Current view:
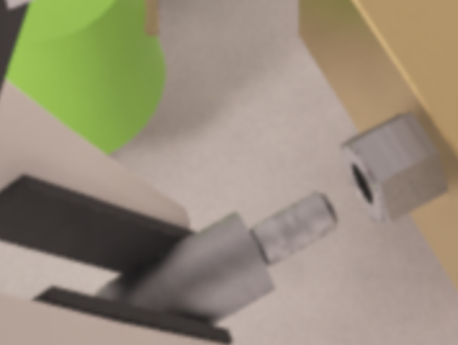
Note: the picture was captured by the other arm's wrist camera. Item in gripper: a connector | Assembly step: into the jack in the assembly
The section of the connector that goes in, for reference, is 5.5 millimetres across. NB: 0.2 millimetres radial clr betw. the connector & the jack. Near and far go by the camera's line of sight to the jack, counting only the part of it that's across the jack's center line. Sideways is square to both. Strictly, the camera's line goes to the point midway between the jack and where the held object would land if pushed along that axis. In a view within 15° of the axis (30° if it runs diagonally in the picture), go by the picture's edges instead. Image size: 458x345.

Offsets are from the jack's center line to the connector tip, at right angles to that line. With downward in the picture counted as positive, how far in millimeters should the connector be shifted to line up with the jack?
-1 mm

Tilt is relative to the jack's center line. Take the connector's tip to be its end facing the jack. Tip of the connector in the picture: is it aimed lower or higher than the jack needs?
higher
